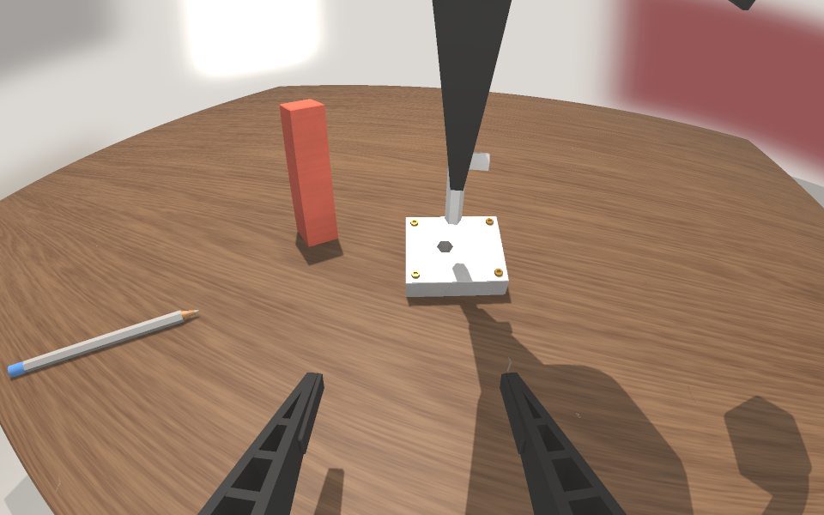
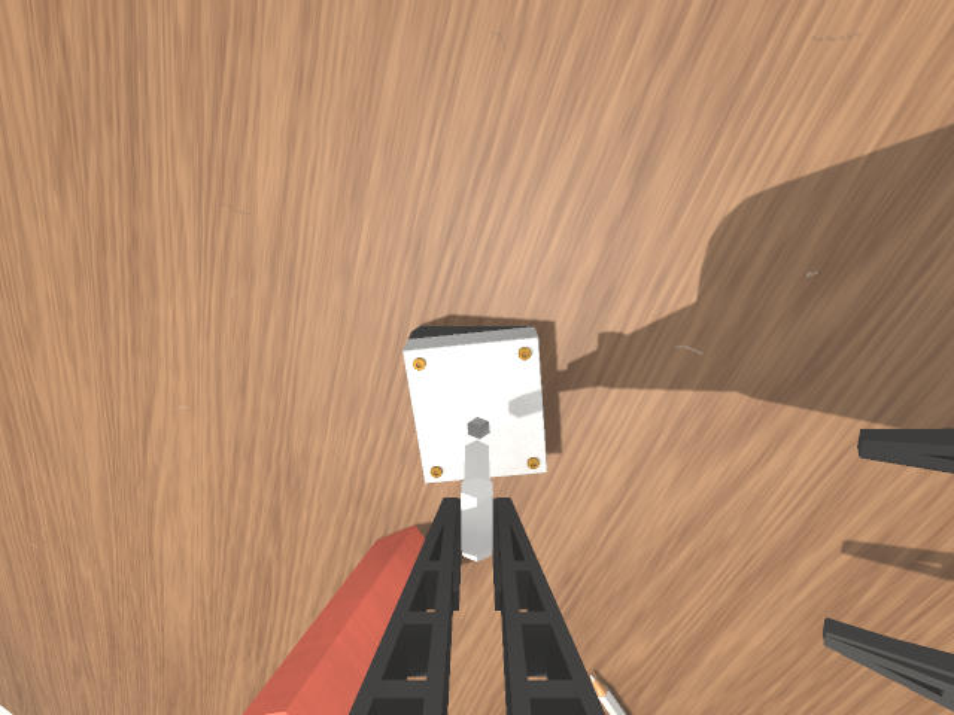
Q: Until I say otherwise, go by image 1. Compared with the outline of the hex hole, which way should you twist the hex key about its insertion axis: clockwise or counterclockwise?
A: Twist it counterclockwise.

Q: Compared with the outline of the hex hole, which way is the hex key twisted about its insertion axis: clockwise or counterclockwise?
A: It's twisted clockwise.

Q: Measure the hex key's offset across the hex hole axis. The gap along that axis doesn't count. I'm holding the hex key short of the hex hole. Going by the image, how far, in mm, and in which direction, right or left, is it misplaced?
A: 3.4 mm, right

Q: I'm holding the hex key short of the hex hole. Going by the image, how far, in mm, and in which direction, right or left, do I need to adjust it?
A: 3.4 mm, left

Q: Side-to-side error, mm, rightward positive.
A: 3.4 mm
